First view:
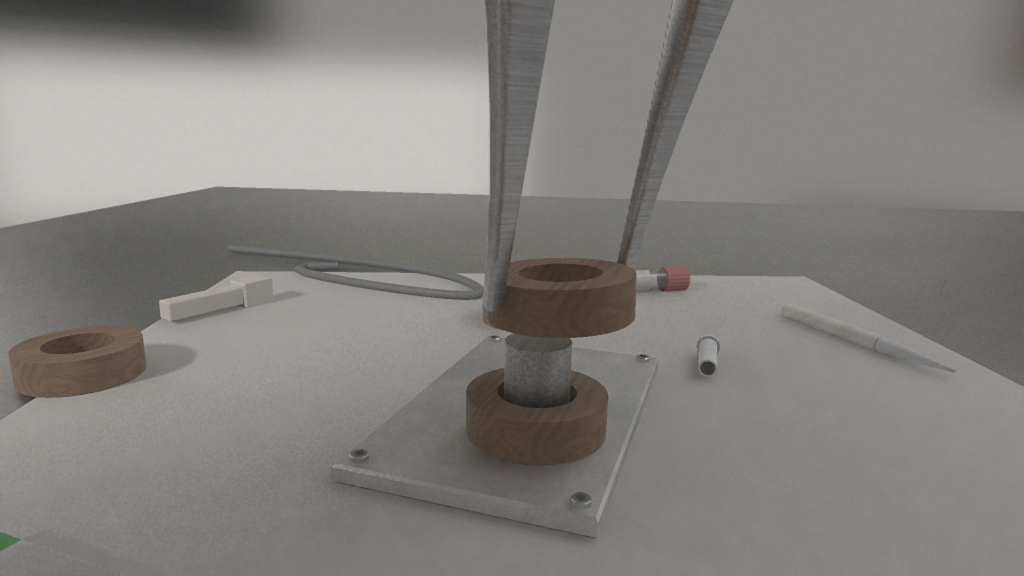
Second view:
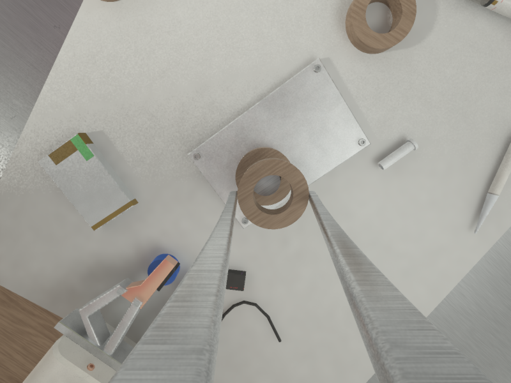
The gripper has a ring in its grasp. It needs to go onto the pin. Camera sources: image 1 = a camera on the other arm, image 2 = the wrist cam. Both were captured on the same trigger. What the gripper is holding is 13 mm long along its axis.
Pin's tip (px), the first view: (538, 340)
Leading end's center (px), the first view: (560, 315)
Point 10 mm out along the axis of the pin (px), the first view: (539, 308)
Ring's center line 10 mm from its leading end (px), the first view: (560, 282)
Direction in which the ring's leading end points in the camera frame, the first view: [0.02, 0.97, 0.24]
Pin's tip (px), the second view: (265, 181)
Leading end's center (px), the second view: (272, 191)
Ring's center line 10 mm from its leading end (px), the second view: (272, 194)
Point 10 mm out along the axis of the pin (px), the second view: (266, 184)
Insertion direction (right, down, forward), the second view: [0.00, -0.22, 0.98]
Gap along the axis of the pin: 8.2 mm
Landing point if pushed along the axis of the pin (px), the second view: (271, 188)
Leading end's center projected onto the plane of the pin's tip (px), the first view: (559, 342)

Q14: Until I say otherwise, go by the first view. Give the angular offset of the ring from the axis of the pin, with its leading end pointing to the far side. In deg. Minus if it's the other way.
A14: -1

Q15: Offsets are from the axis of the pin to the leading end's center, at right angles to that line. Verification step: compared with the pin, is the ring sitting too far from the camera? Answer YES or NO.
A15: NO

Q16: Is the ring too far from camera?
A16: No

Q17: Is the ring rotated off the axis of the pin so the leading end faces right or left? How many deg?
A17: 2° right

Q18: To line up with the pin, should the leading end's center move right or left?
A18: Left

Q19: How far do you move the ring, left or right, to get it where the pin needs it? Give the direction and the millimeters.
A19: 6.2 mm left
